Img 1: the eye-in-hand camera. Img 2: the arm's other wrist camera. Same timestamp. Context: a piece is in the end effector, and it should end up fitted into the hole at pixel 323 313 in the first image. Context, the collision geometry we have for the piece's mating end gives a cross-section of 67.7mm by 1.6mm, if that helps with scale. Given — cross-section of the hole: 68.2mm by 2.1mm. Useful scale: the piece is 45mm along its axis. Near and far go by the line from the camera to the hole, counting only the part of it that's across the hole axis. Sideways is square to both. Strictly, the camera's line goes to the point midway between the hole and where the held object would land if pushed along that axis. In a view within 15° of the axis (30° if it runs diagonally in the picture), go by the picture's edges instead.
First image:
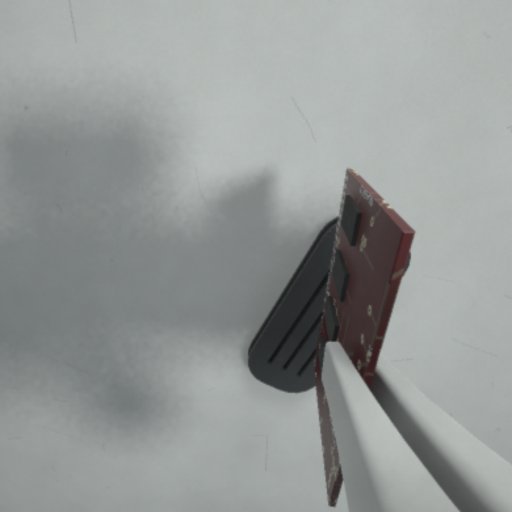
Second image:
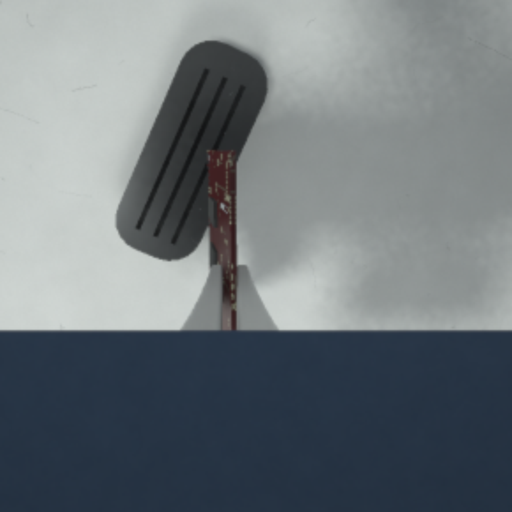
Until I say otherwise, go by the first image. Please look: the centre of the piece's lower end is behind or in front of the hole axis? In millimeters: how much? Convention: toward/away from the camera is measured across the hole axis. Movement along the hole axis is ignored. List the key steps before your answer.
Leading end at (330, 282), hole at (323, 313)
Gap along the axis ≈ 29.7 mm
Pushed straight in, it lands at (313, 249)
Its miss has a component of 63.3 px toward the viewer
Scale that way ≈ 2.21 px/mm
Offset = 63.3 / 2.21 = 28.6 mm
Answer: 28.6 mm in front
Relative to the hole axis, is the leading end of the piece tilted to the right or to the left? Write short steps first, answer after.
Leading end at (330, 282)
30 mm back along its center line: (346, 349)
If it were straight, that would be at (359, 342)
The difference has a component of 15.0 px to the left
At about 4.73 px/mm, that's 15.0 / 4.73 = 3.2 mm
Its tail end leans asin(3.2 / 30) = 6° that way, so its leading end points to the right
Answer: Right
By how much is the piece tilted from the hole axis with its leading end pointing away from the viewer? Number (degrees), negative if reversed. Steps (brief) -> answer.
If it were straight, the piece would be seen about 28° from end-on
It's seen about 30° from end-on
Its tail end leans 30 - 28 = 2° away from the viewer, so its leading end points toward the viewer
Answer: -2
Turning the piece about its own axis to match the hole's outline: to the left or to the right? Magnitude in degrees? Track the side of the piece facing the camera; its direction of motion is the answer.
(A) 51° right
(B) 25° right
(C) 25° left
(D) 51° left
B
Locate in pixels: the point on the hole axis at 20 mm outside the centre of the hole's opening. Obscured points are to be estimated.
(333, 342)
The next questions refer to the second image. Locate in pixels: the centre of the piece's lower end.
(211, 252)
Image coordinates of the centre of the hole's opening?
(189, 158)
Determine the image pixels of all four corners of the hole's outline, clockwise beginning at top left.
(222, 78), (227, 80), (158, 235), (153, 233)
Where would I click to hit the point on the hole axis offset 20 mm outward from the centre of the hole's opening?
(188, 164)
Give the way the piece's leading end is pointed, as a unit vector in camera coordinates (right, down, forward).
[-0.16, -0.06, 0.99]
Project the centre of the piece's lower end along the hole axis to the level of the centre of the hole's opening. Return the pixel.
(208, 229)
